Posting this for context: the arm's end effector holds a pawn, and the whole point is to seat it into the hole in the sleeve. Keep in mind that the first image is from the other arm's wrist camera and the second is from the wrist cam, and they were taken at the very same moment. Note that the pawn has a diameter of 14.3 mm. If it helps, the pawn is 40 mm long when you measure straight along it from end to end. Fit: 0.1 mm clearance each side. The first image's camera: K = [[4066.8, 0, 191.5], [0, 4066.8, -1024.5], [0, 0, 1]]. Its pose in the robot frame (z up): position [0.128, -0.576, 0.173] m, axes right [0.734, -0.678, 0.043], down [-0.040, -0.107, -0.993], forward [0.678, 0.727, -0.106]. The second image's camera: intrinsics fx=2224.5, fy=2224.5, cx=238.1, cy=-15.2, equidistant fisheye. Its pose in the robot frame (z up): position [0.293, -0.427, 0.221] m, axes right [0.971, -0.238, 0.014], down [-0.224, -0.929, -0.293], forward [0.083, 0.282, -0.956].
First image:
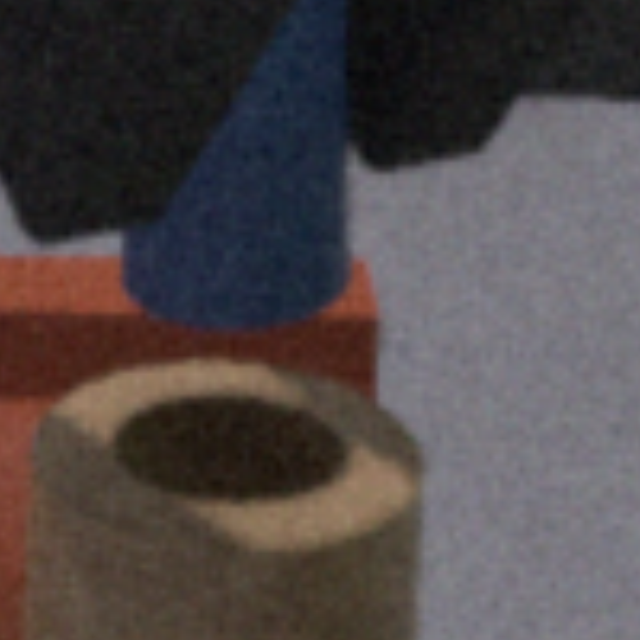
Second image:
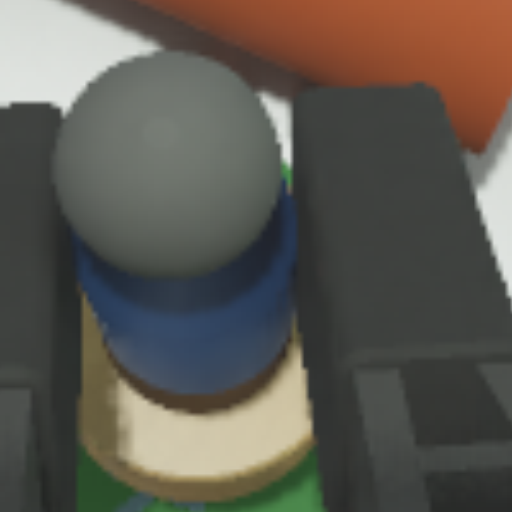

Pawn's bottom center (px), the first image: (236, 287)
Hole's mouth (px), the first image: (228, 448)
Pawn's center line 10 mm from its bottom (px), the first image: (232, 129)
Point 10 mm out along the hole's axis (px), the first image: (235, 294)
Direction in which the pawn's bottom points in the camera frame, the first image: [0.02, 1.00, 0.07]
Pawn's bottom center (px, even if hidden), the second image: (196, 296)
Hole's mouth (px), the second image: (196, 317)
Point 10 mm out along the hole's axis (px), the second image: (196, 297)
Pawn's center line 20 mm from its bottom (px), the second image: (181, 226)
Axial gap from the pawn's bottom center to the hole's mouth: 10.5 mm
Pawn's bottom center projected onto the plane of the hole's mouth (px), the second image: (197, 318)
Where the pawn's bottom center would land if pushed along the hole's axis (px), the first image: (228, 448)
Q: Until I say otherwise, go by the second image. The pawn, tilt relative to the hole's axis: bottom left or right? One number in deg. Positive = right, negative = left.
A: 2
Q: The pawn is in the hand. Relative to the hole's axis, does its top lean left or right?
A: Left
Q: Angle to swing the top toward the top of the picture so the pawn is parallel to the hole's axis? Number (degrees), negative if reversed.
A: -4
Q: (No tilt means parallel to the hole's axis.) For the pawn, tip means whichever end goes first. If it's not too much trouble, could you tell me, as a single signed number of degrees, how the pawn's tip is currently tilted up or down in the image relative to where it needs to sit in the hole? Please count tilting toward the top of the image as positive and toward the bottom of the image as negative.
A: -4°
